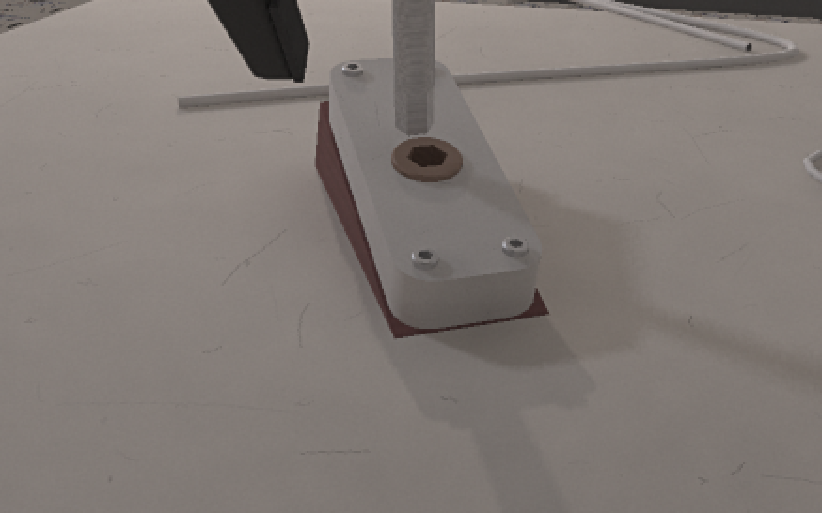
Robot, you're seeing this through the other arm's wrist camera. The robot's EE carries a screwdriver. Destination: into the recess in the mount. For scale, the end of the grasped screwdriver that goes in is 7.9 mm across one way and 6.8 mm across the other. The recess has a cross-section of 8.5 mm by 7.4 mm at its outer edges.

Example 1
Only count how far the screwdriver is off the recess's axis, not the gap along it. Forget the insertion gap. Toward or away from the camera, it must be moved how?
Toward the camera
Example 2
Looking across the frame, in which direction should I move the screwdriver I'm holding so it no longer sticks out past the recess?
To the right.
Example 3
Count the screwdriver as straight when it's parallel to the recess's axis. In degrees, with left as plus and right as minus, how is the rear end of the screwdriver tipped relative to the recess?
+4°
